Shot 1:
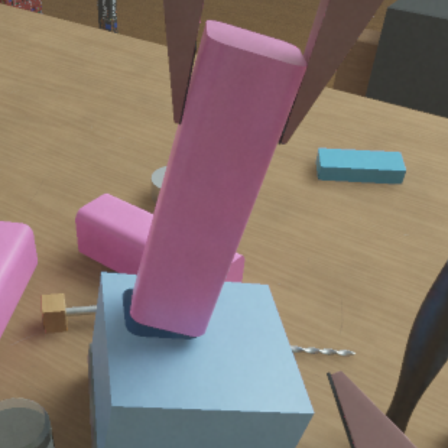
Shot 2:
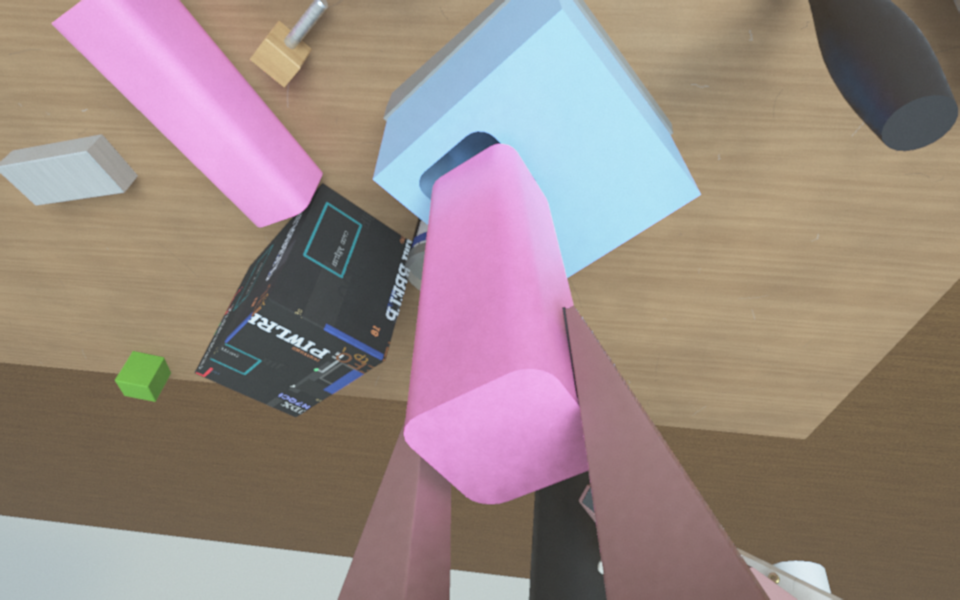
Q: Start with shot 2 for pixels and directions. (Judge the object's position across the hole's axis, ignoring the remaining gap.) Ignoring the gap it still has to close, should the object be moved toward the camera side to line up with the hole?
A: Yes
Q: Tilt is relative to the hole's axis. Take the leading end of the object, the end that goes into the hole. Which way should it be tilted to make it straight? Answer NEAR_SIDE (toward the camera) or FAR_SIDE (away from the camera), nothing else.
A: NEAR_SIDE
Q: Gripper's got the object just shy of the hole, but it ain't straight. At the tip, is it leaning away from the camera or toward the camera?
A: Away
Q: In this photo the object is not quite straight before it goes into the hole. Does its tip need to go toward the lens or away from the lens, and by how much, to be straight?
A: Toward the lens, 7°
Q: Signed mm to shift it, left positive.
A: 4.5 mm
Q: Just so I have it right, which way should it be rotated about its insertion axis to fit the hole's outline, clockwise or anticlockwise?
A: Anticlockwise
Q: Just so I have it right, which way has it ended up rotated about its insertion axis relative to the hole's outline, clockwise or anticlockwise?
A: Clockwise
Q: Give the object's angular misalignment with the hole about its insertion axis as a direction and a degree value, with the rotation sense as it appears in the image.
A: clockwise 10 deg
